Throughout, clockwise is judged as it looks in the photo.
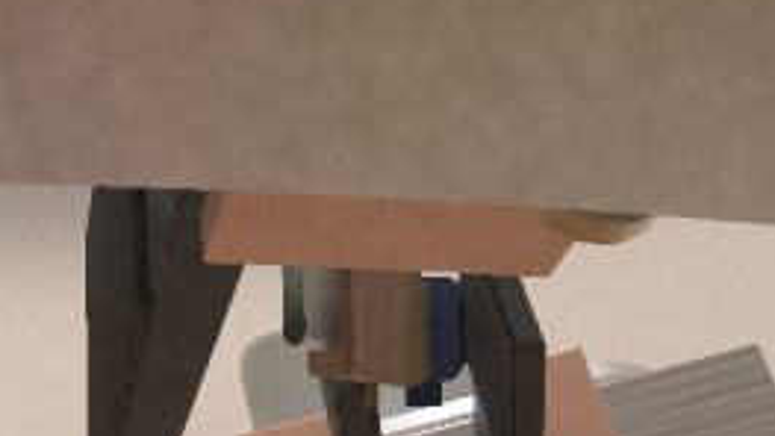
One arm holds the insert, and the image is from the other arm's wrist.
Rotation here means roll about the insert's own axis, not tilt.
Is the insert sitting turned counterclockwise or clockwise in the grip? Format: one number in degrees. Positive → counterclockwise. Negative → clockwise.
-15.2
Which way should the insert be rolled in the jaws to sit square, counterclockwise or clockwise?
Counterclockwise
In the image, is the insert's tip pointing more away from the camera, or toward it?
Toward
